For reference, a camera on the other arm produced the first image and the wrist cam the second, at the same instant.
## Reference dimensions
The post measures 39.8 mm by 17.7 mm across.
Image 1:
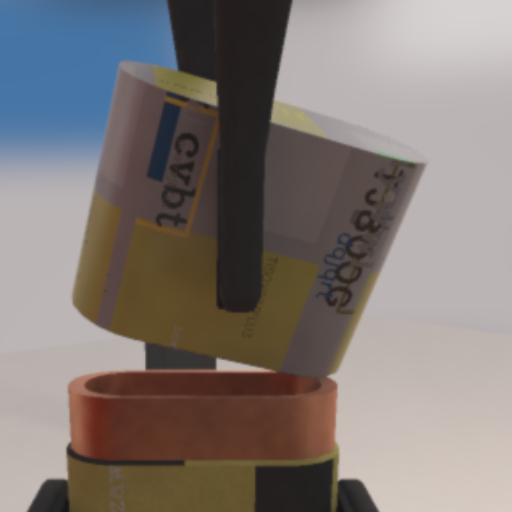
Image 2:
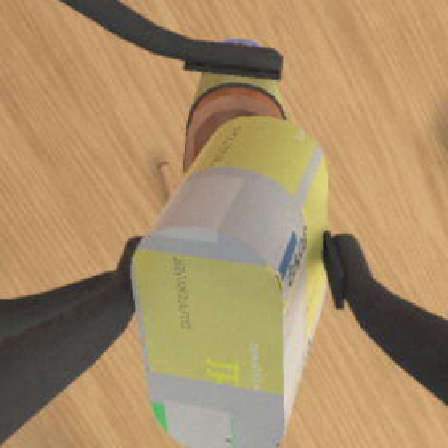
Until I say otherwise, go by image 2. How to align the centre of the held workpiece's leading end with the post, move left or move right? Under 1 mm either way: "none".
left
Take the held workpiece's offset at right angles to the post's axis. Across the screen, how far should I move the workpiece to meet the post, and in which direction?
6 mm to the left
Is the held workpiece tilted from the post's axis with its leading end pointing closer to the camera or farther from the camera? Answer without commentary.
closer
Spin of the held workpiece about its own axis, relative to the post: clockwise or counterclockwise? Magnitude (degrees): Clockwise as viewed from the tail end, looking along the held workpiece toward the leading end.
counterclockwise, 7°
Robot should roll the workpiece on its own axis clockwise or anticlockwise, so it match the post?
clockwise
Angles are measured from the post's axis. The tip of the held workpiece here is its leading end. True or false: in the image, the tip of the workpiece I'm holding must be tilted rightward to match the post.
False
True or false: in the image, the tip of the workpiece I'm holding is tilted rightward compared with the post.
True
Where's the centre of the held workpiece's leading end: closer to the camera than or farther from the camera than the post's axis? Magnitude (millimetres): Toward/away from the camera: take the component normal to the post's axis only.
farther, 2 mm
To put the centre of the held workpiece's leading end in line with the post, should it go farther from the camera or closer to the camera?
closer
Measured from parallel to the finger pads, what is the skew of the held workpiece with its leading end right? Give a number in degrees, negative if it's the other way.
16
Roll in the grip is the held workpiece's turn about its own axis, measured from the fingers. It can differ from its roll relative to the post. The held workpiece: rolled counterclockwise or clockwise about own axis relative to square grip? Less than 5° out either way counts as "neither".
neither
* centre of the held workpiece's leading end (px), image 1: (209, 327)
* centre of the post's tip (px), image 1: (202, 383)
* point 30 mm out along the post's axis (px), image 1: (202, 168)
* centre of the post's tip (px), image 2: (230, 204)
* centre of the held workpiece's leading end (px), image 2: (267, 226)
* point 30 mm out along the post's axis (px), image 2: (227, 269)
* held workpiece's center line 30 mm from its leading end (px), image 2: (215, 344)
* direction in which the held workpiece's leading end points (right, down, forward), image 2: [0.27, -0.51, 0.82]
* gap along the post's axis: 7 mm
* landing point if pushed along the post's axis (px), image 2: (266, 213)
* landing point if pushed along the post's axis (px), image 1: (209, 373)
